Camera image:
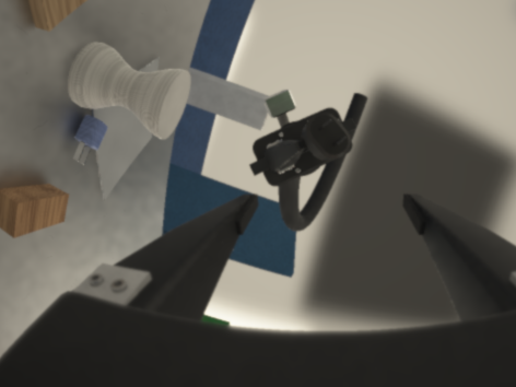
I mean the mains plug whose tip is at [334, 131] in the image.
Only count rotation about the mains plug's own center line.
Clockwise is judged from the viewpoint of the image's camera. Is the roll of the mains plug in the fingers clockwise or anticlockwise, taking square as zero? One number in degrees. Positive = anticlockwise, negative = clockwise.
15
